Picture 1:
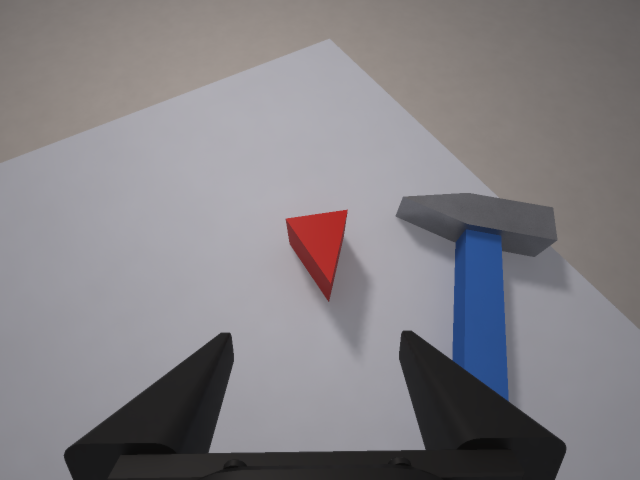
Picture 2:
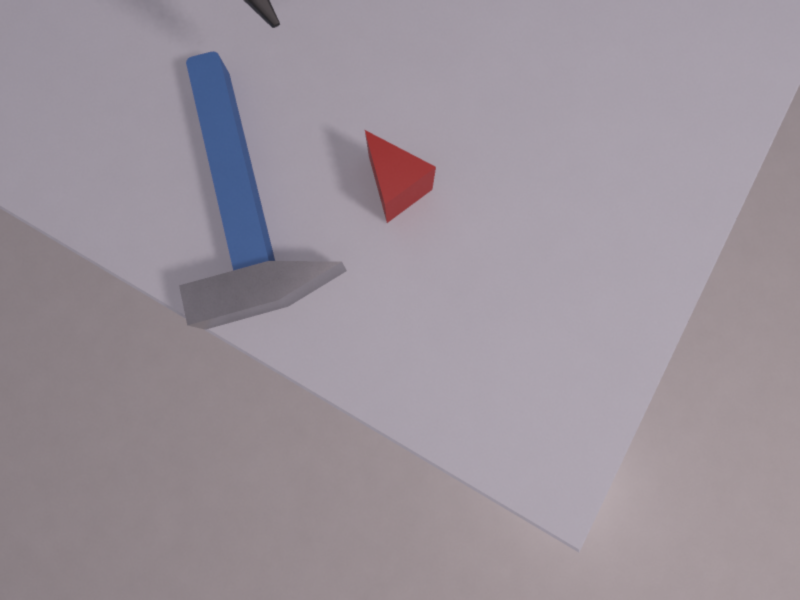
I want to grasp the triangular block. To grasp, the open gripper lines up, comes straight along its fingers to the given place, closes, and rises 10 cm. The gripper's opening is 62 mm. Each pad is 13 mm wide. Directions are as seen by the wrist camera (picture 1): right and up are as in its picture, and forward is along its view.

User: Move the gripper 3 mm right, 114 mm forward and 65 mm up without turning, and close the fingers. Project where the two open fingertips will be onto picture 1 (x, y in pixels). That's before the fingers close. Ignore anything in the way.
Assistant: [278, 203] and [365, 202]

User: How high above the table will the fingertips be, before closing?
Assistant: 21 mm

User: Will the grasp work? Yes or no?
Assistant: Yes

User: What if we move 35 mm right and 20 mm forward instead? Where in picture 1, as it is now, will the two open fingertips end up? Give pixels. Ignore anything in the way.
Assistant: [325, 332] and [469, 331]

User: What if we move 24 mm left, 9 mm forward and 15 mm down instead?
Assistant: [179, 376] and [335, 374]

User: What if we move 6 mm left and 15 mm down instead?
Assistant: [217, 385] and [385, 383]
